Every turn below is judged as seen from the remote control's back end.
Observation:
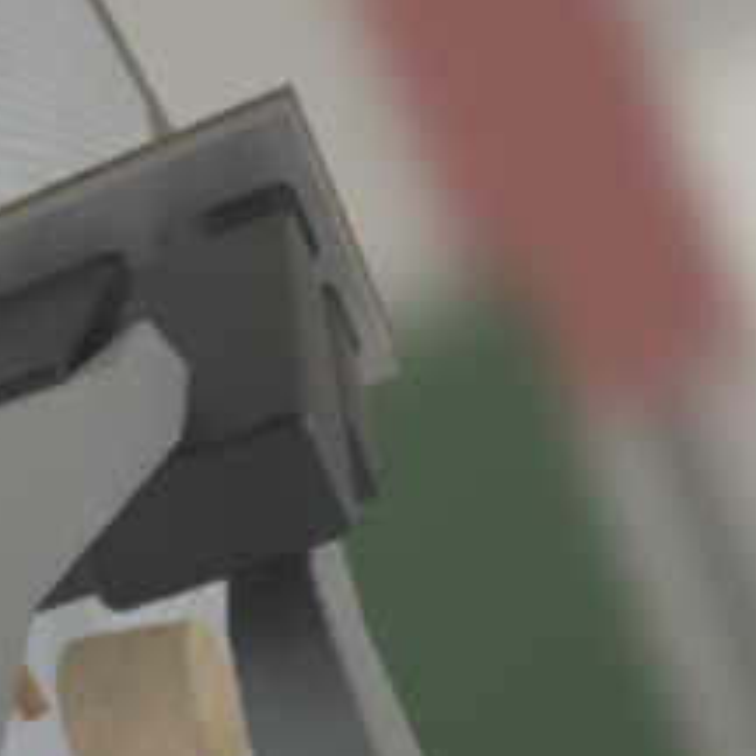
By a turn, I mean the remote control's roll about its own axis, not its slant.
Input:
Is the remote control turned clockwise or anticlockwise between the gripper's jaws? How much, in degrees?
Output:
16° clockwise

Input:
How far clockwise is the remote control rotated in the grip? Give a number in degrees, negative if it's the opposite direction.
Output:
+16
